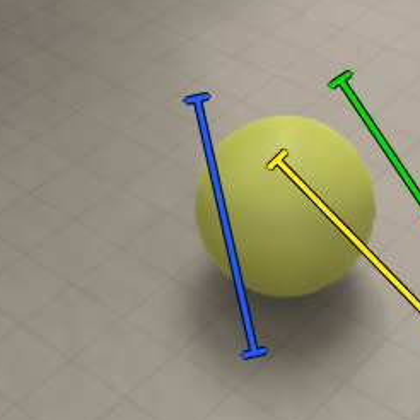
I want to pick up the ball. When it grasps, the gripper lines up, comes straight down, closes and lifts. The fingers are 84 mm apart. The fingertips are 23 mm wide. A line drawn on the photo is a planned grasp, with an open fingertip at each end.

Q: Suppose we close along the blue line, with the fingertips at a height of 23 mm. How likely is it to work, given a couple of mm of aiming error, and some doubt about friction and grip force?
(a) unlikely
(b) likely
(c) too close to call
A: b
